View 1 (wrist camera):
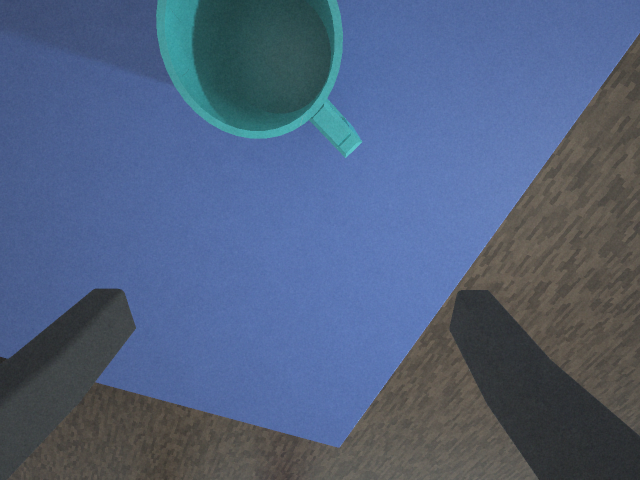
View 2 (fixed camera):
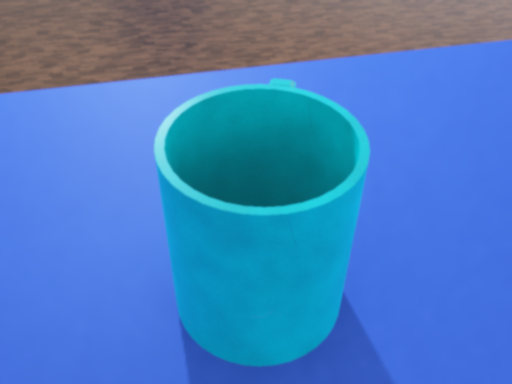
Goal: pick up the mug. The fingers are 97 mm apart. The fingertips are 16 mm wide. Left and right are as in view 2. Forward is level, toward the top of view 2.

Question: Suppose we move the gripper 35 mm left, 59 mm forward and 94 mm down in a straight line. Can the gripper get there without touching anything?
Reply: Yes
